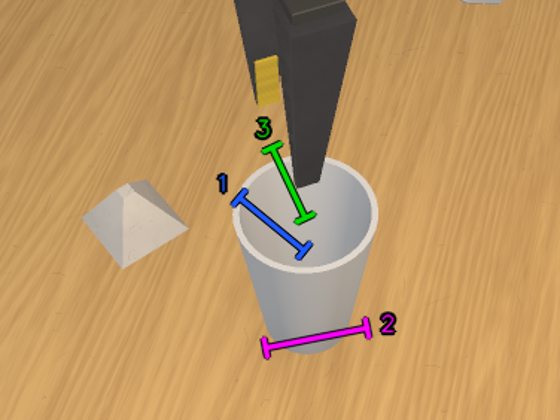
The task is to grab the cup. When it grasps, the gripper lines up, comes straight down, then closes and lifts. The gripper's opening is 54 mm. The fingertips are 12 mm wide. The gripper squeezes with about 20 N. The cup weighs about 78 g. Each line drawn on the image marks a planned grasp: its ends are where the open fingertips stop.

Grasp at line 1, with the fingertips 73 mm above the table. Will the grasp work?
Yes.
